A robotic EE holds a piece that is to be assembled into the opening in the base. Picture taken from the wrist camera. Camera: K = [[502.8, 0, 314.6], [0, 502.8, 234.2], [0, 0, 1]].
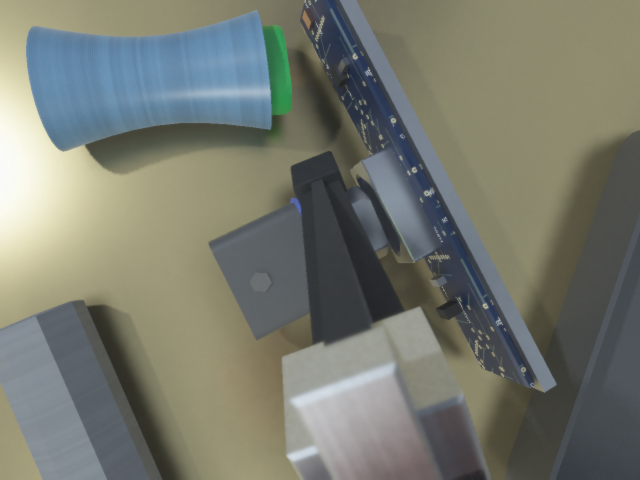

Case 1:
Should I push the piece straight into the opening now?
Not yet. Turn the piece 9.6 deg counterclockwise, as seen from its tail end. Then slide it straight in.
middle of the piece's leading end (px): x=376, y=220
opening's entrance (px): x=380, y=214
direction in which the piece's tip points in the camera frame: [0.89, -0.44, 0.14]
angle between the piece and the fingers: 76.8 deg
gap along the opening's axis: 2 mm
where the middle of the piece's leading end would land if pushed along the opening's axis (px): x=381, y=217
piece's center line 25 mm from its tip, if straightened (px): x=312, y=254
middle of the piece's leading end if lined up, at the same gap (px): x=375, y=217
